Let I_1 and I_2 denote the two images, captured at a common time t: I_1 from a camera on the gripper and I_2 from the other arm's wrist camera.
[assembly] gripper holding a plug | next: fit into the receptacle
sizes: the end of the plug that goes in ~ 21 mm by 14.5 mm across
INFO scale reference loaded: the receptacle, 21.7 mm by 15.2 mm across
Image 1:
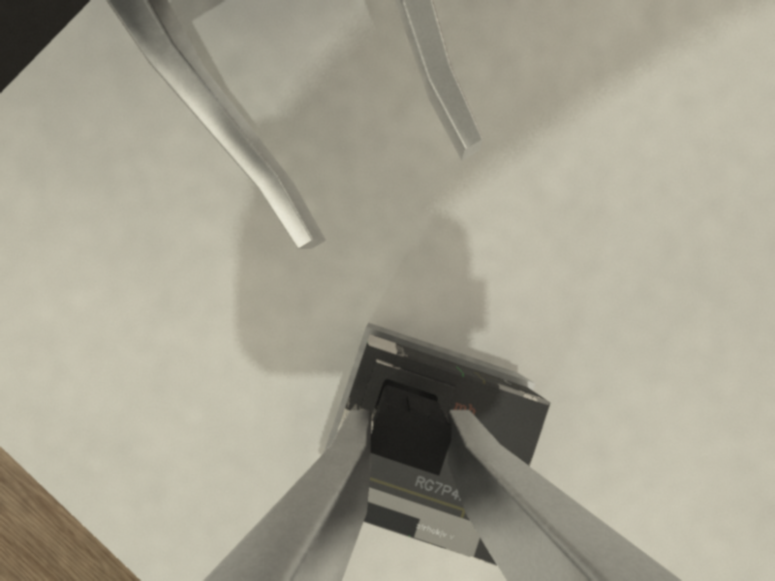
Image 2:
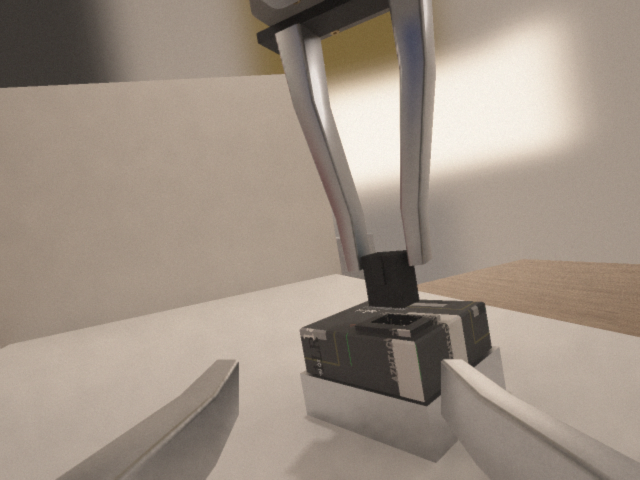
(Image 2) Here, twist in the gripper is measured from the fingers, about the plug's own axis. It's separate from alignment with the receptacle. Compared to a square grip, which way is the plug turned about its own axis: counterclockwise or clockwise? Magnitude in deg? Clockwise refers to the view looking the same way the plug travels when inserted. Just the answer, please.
19 degrees clockwise
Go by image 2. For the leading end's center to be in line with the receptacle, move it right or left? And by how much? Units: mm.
0.0 mm
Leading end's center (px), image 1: (406, 412)
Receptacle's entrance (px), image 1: (405, 406)
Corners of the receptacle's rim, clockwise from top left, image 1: (384, 377), (439, 396), (426, 434), (371, 416)
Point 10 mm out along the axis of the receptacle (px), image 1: (407, 414)
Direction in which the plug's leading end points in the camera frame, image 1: [0.00, 0.00, 1.00]
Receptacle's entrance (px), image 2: (396, 319)
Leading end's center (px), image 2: (394, 303)
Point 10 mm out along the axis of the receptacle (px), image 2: (393, 299)
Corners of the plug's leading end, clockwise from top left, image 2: (367, 306), (385, 299), (421, 300), (403, 308)
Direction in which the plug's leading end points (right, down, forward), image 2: [0.16, 0.99, 0.03]
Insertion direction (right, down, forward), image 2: [0.17, 0.98, 0.04]
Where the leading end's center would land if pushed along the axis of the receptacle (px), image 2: (396, 319)
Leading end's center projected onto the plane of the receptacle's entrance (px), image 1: (405, 406)
